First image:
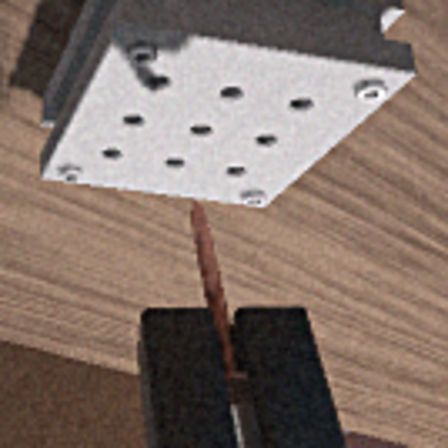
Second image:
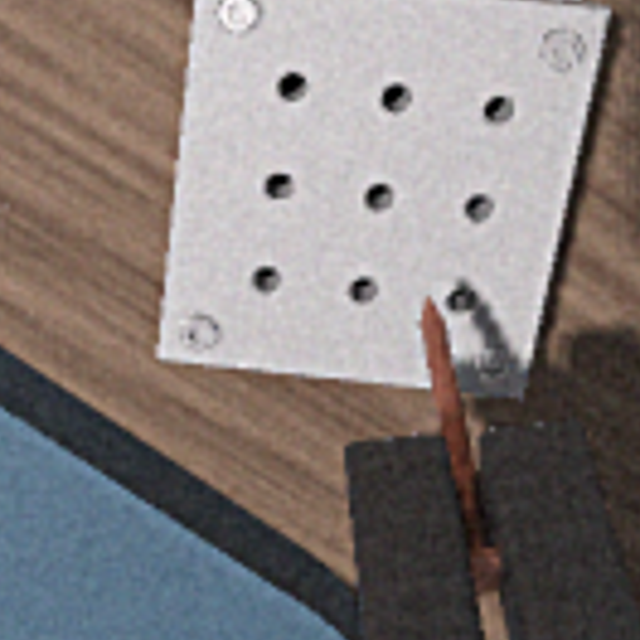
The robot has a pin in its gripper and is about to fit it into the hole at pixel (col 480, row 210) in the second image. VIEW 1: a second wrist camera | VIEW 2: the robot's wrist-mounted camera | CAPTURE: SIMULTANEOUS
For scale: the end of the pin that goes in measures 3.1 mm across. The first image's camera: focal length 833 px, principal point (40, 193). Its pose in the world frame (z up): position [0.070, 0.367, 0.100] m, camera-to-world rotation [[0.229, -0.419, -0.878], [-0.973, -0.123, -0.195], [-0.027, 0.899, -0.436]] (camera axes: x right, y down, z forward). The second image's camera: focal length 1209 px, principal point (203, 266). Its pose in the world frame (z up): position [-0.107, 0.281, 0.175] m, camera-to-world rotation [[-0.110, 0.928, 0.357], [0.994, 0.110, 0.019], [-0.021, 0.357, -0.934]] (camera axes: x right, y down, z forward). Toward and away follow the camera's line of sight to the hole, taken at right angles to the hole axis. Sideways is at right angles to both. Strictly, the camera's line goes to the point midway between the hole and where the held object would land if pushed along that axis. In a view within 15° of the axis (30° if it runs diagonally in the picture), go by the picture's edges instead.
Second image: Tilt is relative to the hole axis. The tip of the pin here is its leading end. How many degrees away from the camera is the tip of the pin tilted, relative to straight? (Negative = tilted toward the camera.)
-19.7°
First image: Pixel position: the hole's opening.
(132, 121)
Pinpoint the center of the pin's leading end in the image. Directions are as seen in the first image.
(195, 199)
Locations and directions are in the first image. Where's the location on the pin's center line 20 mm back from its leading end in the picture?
(212, 285)
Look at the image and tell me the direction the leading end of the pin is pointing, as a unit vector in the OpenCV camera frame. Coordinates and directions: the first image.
[0.00, -0.68, 0.74]
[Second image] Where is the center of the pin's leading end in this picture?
(427, 296)
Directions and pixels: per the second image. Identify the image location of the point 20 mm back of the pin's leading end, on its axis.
(451, 421)
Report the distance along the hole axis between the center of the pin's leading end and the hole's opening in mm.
18 mm
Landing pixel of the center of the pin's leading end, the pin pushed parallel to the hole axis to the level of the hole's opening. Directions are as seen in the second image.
(407, 246)
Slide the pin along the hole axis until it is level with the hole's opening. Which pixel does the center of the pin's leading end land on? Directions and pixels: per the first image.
(189, 111)
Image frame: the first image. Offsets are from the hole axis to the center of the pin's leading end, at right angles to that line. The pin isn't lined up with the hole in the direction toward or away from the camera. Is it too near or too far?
Too near
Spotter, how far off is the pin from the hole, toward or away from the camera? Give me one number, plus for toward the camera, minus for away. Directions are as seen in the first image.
+3 mm
